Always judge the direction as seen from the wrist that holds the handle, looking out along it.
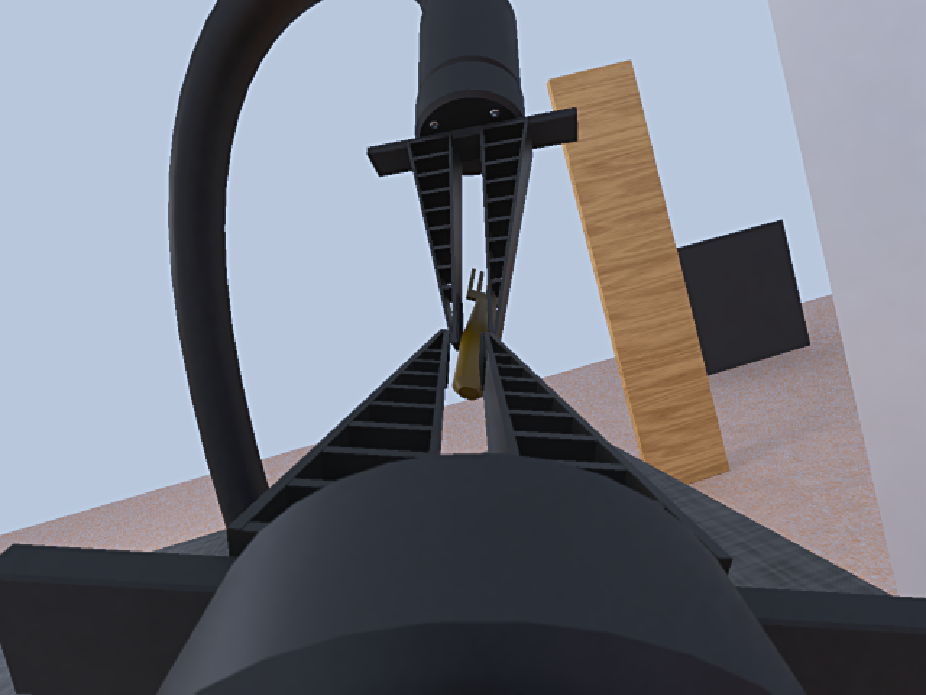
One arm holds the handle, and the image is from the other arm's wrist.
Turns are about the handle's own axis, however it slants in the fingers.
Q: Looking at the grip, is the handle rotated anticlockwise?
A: yes
